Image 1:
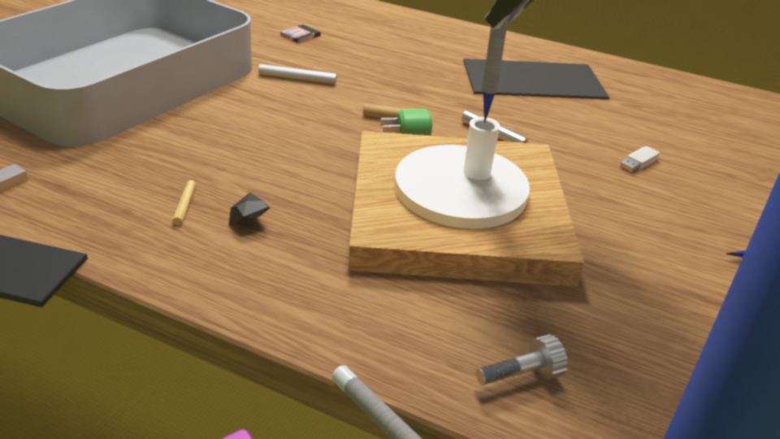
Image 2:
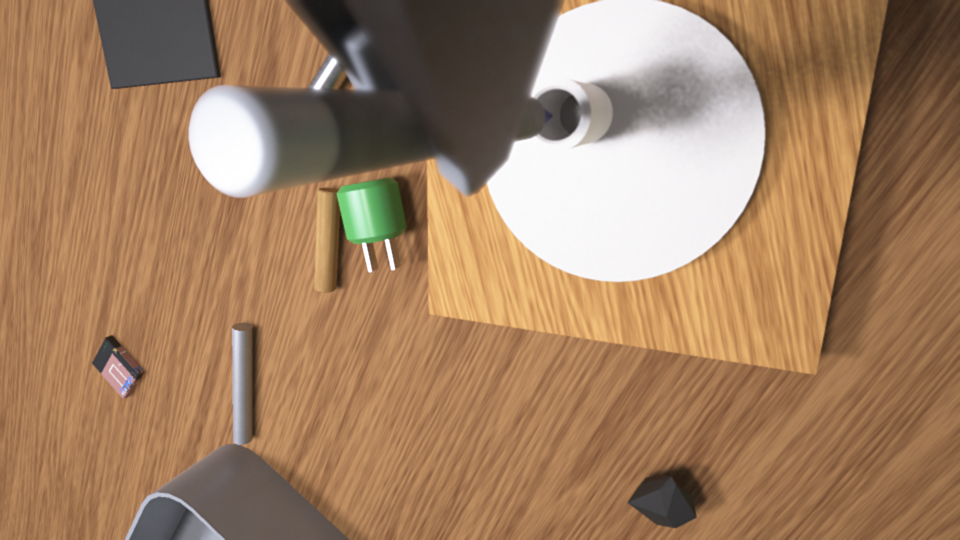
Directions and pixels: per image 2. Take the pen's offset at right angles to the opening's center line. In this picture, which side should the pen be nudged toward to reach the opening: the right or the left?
It should be nudged toward the right.

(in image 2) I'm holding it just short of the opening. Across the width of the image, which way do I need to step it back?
To the right.

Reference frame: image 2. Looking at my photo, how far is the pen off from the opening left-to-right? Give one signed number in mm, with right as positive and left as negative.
-1 mm
